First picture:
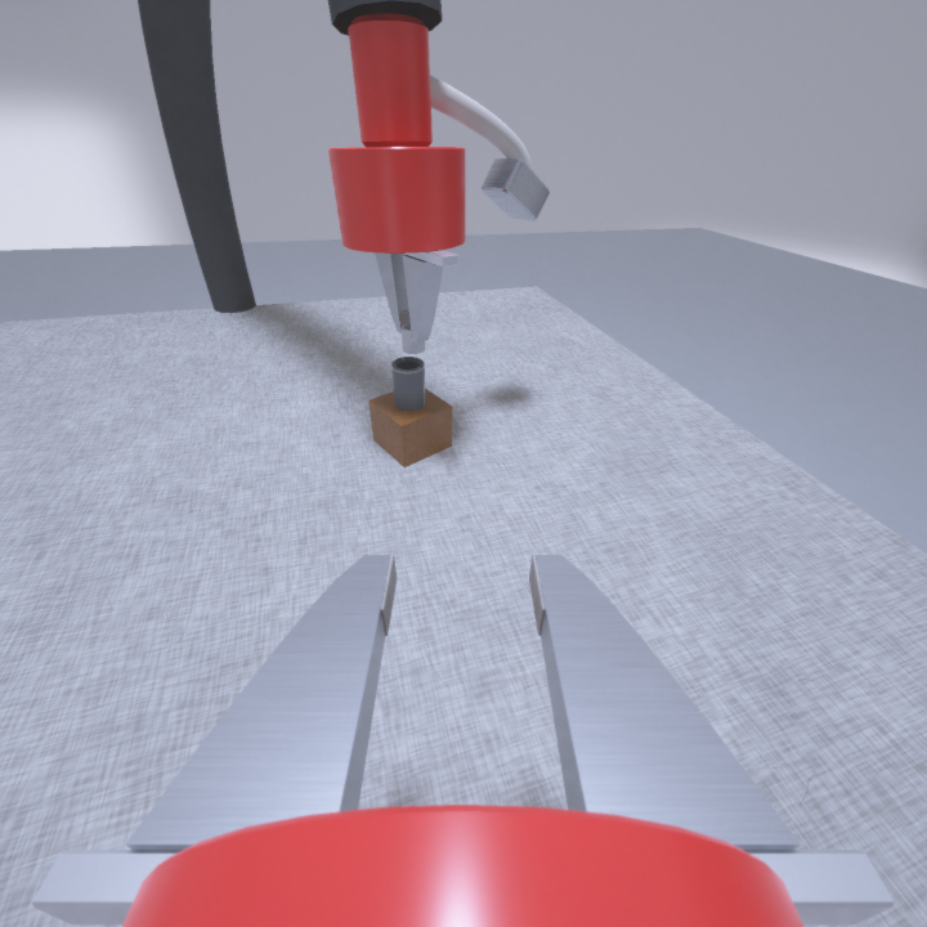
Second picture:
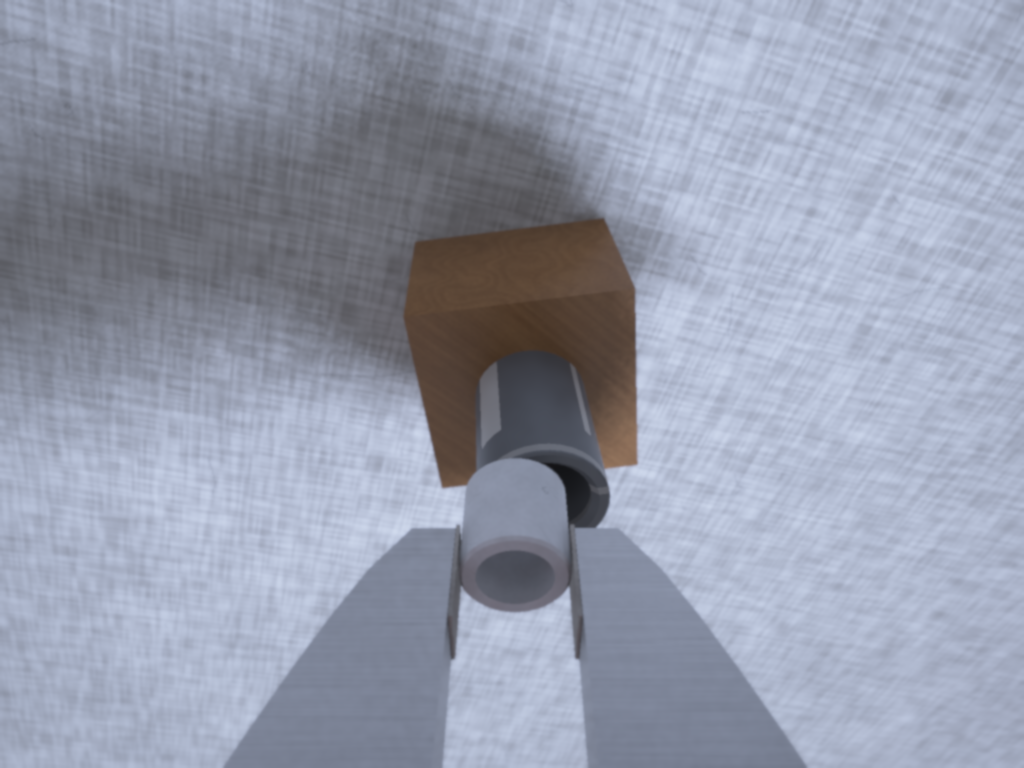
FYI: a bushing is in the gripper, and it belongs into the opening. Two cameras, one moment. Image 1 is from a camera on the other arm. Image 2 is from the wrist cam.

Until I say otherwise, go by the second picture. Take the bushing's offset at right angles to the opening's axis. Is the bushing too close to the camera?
Yes.
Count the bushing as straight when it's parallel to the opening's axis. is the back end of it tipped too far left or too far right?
left
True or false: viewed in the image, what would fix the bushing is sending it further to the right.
True
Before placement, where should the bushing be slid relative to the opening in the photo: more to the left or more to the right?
It should be slid more to the right.
